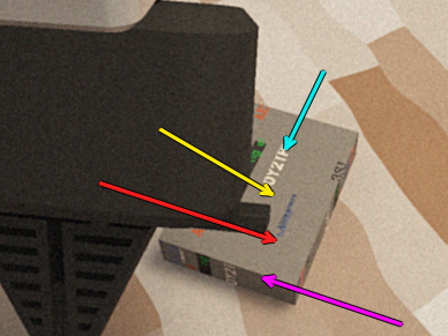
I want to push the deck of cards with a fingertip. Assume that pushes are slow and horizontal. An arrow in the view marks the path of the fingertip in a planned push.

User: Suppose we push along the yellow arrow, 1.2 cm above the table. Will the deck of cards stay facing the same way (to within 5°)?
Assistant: Yes.
